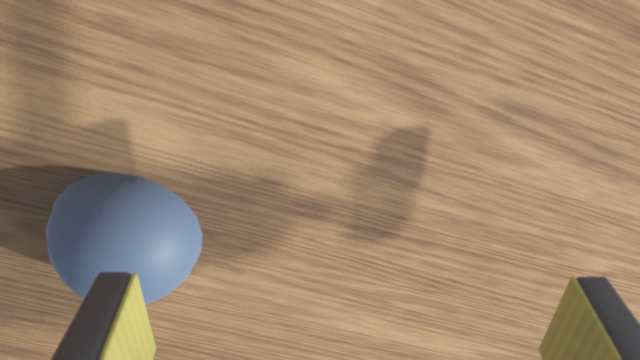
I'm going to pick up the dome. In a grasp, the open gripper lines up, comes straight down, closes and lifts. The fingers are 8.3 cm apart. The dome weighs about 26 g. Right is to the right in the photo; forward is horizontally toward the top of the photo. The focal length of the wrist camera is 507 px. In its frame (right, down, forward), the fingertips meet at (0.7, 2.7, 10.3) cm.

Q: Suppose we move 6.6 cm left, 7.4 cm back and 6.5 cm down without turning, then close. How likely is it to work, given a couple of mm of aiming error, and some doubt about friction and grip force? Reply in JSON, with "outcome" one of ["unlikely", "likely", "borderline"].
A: {"outcome": "unlikely"}

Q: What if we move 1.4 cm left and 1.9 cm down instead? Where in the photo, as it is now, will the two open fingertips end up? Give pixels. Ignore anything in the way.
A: (109, 246) and (464, 250)
